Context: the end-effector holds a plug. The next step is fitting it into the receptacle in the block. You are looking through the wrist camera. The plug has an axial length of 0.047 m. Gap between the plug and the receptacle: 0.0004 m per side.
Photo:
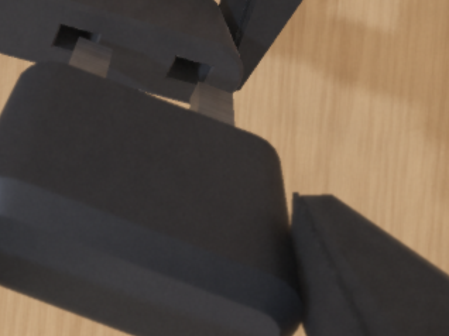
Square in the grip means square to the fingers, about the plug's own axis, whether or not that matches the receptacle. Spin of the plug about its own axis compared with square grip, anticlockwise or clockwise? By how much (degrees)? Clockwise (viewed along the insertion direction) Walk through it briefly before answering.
Across its tip, its midline runs from (76, 44) to (228, 101)
Square in the fingers, that would run from (72, 69) to (235, 76)
So it's rolled about 21° clockwise
Answer: 21° clockwise

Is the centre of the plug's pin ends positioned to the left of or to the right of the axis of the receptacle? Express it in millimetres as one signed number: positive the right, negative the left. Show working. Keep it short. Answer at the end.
Tip at (152, 72), receptacle at (133, 57)
Gap along the axis ≈ 5.0 mm
Pushed straight in, it lands at (149, 57)
Its miss has a component of 15.5 px to the right
Scale that way ≈ 5.52 px/mm
Offset = 15.5 / 5.52 = 2.8 mm
Answer: +2.8

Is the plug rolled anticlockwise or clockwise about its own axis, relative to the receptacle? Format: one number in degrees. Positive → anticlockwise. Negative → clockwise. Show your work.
Across its tip, its midline runs from (76, 44) to (228, 101)
Matched to the receptacle, that would run from (76, 43) to (227, 101)
So it's rolled about 0°
Answer: 0

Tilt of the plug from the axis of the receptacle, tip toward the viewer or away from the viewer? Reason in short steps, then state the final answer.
Tip at (152, 72)
30 mm back along its center line: (134, 190)
If it were straight, that would be at (175, 200)
The difference has a component of 12.7 px toward the viewer
At about 5.54 px/mm, that's 12.7 / 5.54 = 2.3 mm
Its tail end leans asin(2.3 / 30) = 4° that way, so its tip points away from the viewer
Answer: away

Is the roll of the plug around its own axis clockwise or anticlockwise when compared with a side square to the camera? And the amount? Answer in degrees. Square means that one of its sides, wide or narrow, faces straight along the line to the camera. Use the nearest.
13° clockwise

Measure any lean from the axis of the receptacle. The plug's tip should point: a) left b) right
a

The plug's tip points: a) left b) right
b

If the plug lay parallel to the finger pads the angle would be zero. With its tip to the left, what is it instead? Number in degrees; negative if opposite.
-8

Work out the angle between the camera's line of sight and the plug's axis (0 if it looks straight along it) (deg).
32
